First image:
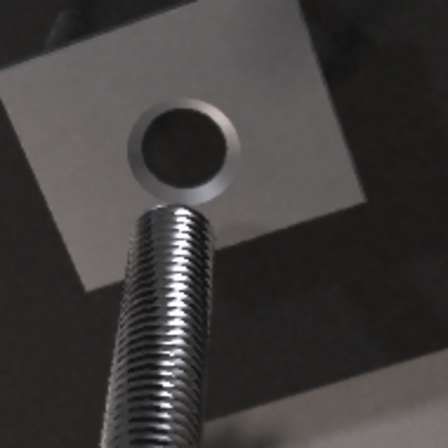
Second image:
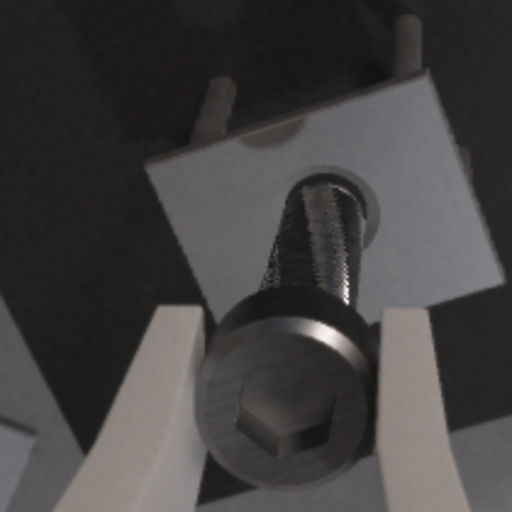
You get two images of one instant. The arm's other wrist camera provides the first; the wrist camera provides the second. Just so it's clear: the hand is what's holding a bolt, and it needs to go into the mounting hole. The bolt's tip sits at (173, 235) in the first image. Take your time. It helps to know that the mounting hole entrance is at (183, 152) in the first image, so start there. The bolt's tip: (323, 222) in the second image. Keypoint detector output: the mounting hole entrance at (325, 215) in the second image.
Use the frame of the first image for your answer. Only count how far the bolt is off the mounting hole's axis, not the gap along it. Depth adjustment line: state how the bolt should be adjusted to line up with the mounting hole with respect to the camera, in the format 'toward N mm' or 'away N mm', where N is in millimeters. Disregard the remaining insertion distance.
toward 6.6 mm
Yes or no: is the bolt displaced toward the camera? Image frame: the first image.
No
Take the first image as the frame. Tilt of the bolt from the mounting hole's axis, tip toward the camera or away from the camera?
Toward
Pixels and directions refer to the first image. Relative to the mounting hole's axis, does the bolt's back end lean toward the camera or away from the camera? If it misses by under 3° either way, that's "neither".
Away
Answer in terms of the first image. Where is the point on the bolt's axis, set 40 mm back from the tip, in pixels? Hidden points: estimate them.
(154, 424)
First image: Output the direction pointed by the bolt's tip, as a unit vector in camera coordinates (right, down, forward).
[0.02, -0.60, 0.80]
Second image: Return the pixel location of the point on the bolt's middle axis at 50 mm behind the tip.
(298, 344)
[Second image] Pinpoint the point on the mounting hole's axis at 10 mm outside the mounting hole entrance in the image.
(321, 245)
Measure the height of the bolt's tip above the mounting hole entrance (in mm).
15.8 mm
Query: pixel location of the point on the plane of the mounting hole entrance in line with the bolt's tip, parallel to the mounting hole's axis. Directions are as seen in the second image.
(329, 175)
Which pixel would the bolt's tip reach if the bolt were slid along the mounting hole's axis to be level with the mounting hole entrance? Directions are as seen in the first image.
(179, 194)
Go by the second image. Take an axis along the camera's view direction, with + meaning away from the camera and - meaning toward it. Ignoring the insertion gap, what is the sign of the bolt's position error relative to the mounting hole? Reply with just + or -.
-
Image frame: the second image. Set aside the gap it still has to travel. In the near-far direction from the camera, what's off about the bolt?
It's too near the camera.
